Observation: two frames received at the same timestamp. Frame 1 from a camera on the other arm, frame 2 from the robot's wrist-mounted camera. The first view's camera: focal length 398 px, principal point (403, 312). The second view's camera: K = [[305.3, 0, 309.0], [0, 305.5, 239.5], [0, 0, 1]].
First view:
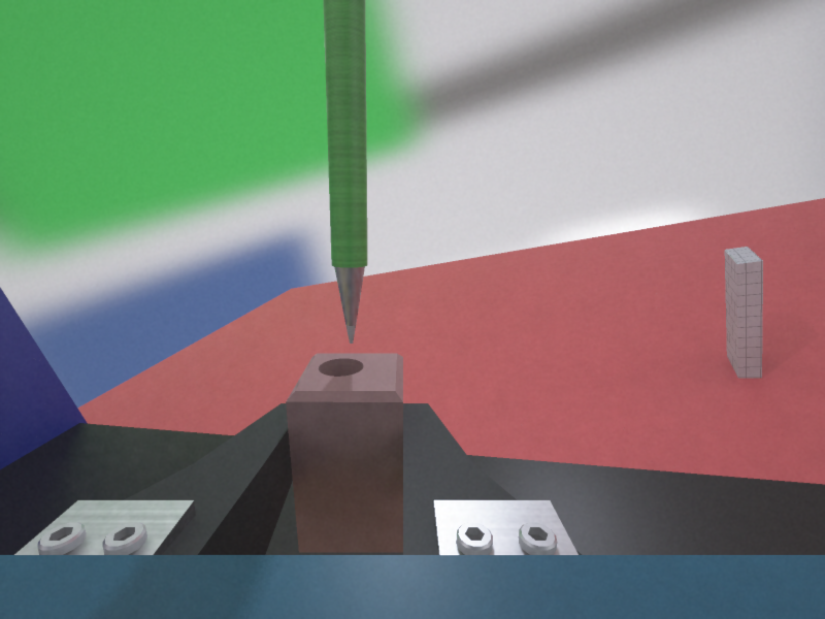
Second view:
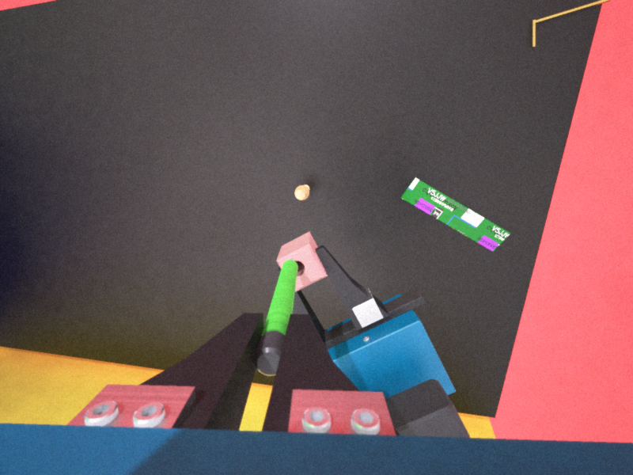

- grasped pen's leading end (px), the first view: (351, 343)
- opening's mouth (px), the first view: (341, 366)
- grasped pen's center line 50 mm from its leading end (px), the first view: (347, 151)
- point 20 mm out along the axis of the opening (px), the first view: (337, 291)
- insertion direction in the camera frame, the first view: [0.00, 0.96, 0.27]
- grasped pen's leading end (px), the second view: (292, 257)
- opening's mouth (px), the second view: (296, 268)
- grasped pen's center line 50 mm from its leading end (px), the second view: (286, 283)
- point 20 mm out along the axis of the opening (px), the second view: (295, 278)
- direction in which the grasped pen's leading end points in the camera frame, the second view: [0.00, -0.20, 0.98]
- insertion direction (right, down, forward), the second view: [0.00, -0.23, 0.97]
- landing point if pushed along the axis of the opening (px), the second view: (292, 256)
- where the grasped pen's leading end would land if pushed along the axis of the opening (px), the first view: (351, 354)

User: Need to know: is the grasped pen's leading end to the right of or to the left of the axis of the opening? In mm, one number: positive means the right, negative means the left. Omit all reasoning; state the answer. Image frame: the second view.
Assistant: -4

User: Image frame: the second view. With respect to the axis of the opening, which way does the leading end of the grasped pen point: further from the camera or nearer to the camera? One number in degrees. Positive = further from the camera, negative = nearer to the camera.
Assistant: 1.4

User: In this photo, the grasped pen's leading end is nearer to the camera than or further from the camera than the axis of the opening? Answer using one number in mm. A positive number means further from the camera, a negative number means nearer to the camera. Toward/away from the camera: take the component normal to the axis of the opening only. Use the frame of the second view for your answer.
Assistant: -8
